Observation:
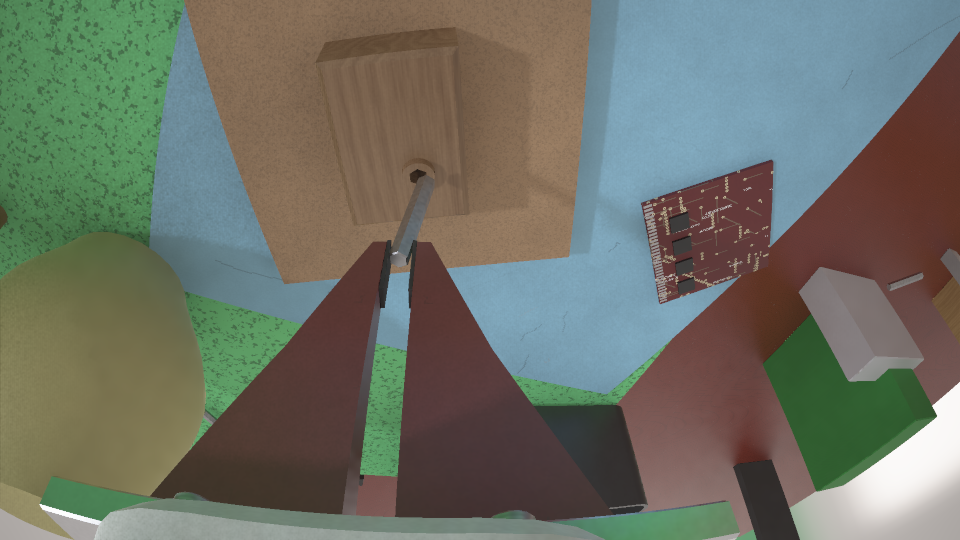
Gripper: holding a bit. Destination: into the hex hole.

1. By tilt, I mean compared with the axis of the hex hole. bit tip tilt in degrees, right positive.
13

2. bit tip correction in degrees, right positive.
-13

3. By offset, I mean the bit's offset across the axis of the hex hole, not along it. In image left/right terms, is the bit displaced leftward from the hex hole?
No

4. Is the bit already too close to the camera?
Yes
